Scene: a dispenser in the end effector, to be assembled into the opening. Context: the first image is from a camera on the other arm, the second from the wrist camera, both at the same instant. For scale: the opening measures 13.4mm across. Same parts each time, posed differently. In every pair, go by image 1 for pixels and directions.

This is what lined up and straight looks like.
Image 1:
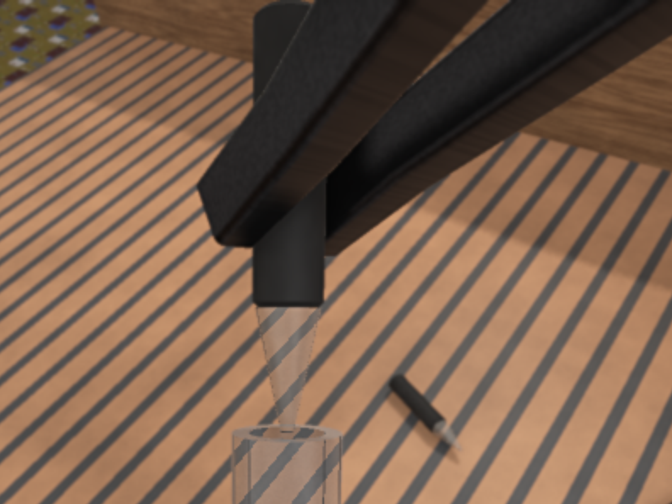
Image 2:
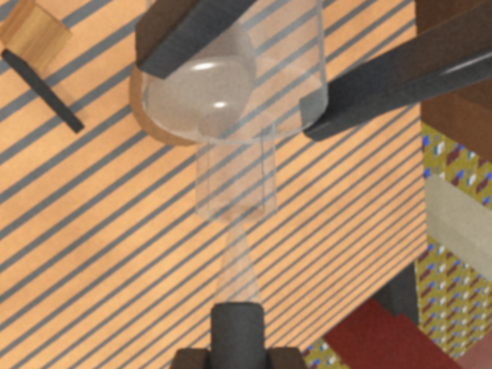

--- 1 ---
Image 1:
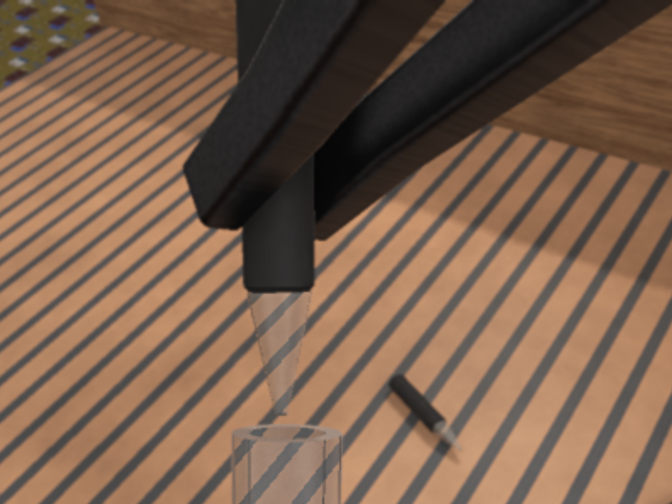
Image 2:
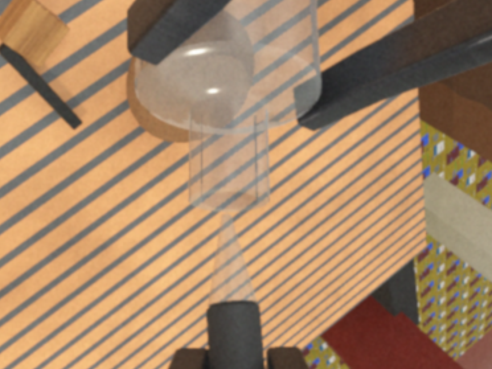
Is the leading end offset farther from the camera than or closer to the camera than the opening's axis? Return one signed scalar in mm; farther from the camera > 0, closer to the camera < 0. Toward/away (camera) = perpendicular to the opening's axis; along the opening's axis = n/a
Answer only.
2
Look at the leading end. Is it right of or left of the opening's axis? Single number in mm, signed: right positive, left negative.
-1

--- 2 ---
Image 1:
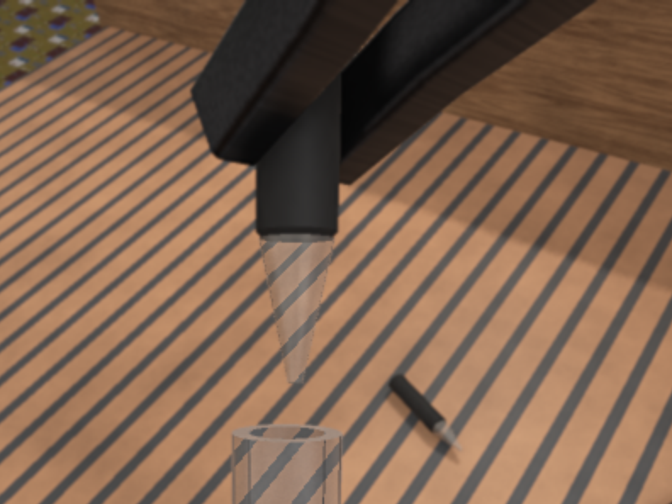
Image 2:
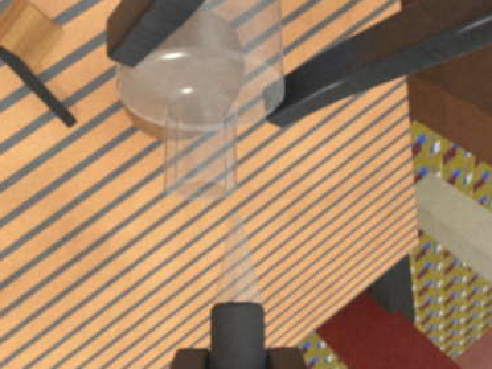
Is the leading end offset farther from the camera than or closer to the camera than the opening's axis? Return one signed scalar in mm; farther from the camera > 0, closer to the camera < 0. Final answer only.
-15
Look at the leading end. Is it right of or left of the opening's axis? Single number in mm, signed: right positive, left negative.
1

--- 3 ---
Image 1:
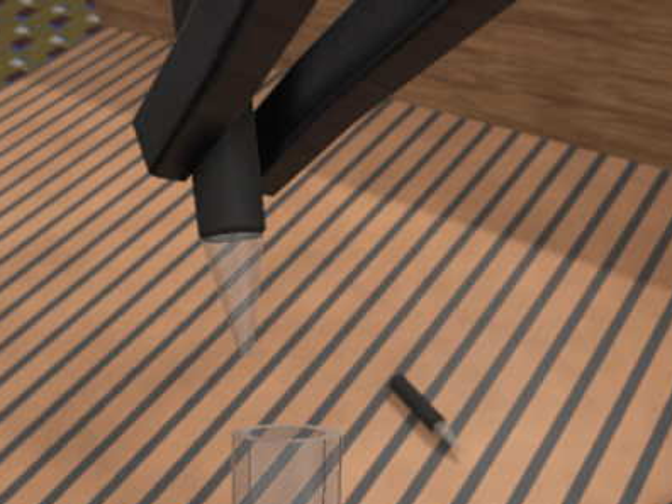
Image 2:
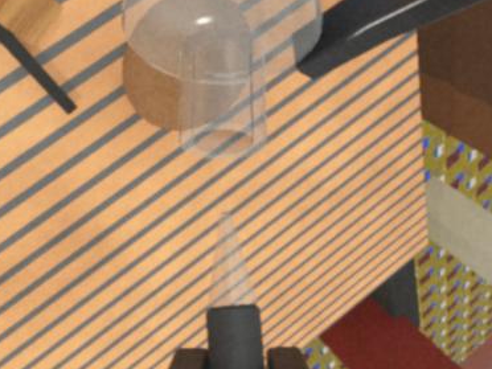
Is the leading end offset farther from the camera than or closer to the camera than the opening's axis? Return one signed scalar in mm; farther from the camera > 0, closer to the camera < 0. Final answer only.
8
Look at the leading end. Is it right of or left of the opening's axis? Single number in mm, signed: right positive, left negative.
-7

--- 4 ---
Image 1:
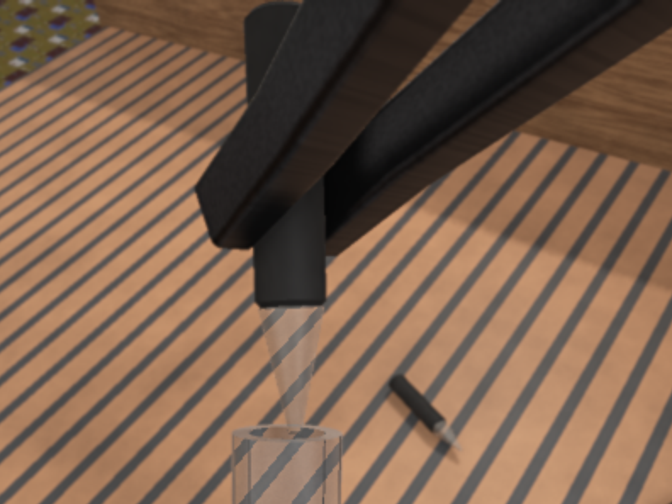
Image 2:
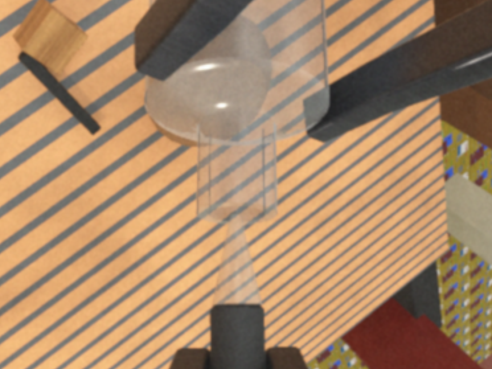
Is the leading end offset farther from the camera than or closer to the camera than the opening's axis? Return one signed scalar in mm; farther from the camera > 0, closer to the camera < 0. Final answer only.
-1
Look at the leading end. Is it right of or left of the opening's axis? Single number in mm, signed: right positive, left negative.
1
